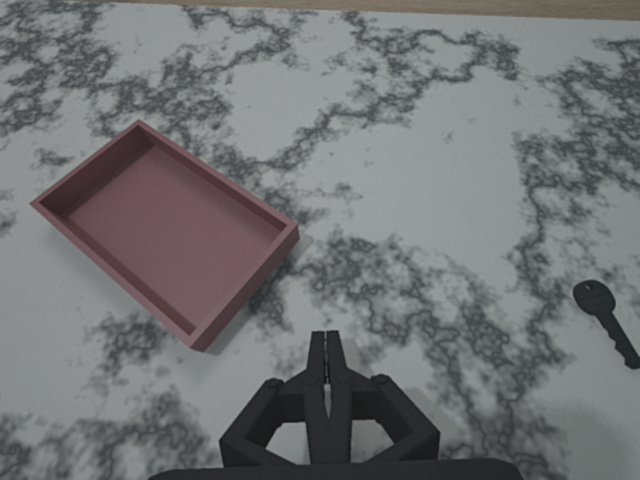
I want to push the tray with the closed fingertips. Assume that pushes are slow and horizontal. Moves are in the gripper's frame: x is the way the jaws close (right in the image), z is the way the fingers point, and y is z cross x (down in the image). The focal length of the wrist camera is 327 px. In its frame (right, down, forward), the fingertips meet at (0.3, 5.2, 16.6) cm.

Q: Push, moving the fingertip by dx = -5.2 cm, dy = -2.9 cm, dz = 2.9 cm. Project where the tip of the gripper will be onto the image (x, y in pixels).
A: (231, 271)

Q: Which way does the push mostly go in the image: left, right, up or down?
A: left

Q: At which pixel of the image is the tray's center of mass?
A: (169, 224)

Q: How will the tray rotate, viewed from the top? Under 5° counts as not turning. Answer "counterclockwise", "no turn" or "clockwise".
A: no turn
